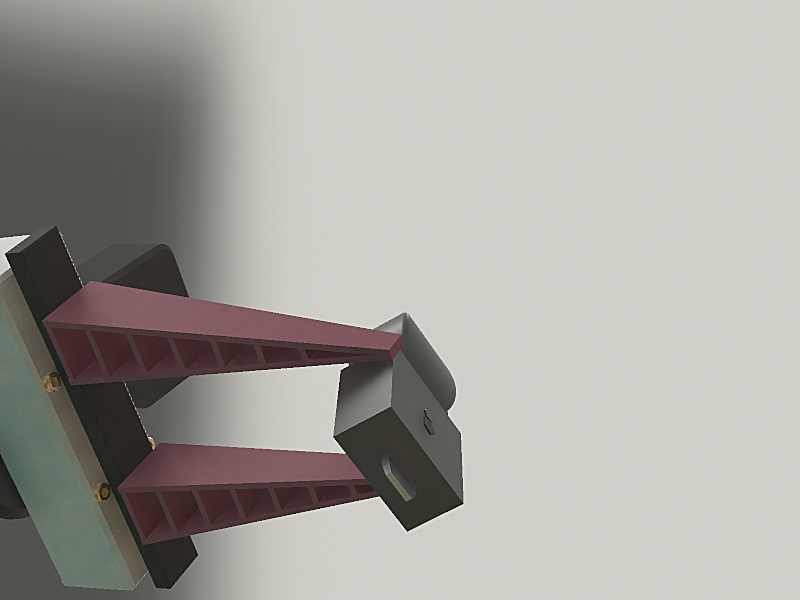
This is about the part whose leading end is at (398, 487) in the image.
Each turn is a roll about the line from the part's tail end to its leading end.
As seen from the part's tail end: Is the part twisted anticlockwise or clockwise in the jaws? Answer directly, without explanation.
Clockwise

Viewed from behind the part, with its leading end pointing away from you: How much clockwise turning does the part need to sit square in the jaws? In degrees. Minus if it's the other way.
-16
